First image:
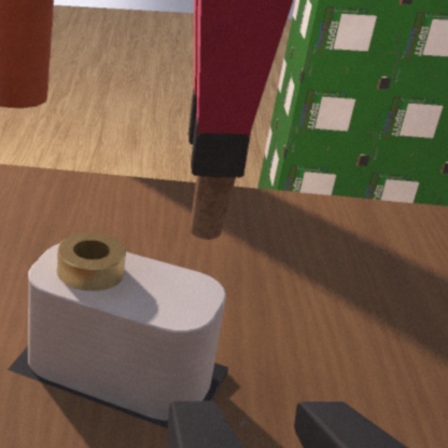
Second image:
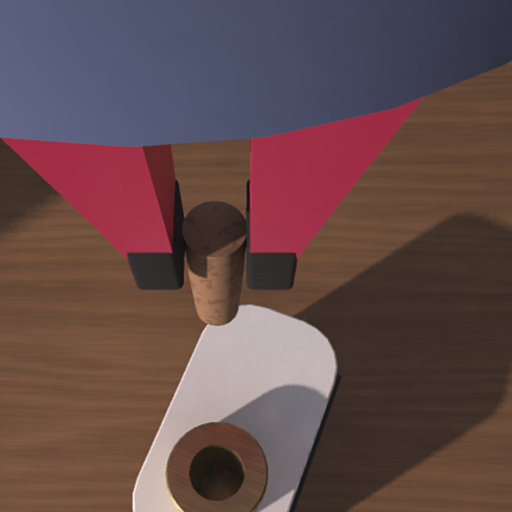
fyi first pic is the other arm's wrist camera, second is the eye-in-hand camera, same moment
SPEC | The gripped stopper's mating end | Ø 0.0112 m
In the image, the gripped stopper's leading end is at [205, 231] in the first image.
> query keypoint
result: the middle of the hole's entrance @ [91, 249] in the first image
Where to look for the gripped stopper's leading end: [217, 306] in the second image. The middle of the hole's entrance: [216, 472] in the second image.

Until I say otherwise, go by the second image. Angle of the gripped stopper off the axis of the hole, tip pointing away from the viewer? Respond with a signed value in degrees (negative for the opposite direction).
-2

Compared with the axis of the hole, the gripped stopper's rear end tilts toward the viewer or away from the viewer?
away

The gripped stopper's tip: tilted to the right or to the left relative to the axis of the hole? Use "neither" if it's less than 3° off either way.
neither

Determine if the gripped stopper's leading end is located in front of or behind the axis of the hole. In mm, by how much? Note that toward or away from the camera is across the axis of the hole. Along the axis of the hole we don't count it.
behind, 35.0 mm

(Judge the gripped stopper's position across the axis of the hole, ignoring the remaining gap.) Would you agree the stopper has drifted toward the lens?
No

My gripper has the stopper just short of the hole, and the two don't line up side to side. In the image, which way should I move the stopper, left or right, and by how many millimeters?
Left, 4.4 mm

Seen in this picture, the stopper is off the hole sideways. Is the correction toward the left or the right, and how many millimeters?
Toward the left, 4.4 mm
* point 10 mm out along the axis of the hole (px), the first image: [93, 223]
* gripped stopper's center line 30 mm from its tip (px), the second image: [215, 238]
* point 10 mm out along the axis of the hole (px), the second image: [215, 464]
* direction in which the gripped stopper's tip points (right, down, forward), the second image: [-0.02, 0.43, 0.90]
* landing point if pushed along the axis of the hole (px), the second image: [218, 321]
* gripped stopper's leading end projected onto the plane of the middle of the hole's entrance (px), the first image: [201, 256]

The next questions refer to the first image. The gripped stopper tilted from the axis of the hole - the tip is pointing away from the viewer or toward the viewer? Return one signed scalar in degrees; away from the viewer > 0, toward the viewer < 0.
1

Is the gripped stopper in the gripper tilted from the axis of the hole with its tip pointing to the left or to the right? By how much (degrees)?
left, 2°

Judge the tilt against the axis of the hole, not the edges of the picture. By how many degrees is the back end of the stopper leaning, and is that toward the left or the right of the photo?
2°, toward the right.

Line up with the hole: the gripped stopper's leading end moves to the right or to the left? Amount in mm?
left, 35.2 mm

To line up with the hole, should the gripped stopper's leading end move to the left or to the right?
left
